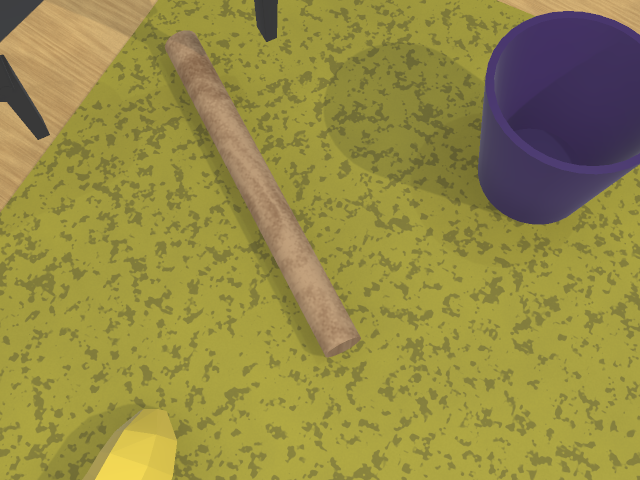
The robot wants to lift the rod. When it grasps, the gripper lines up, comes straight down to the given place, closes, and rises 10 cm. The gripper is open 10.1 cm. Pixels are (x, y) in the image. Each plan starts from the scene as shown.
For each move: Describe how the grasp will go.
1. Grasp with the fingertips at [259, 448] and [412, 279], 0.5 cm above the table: It slips out as the fingers close.
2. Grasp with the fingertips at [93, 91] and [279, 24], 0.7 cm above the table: It's held firmly, and lifts cleanly.
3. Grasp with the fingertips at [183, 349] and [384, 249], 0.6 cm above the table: It's held firmly, and lifts cleanly.
